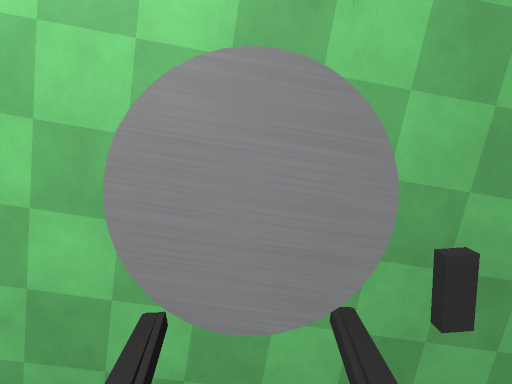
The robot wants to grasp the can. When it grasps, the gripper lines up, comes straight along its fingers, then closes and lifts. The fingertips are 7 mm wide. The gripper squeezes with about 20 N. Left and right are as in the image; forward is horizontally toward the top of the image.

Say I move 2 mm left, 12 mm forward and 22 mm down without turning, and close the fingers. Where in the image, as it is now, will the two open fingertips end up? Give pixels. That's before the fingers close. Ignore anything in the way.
(175, 259) and (311, 256)

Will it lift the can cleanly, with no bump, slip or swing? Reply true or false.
false

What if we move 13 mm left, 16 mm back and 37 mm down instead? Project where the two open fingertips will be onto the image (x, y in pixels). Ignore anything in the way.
(163, 302) and (281, 299)

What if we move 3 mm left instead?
(158, 318) and (321, 313)

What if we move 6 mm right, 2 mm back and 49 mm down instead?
(205, 264) and (315, 261)

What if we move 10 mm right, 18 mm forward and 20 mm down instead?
(203, 246) and (342, 243)
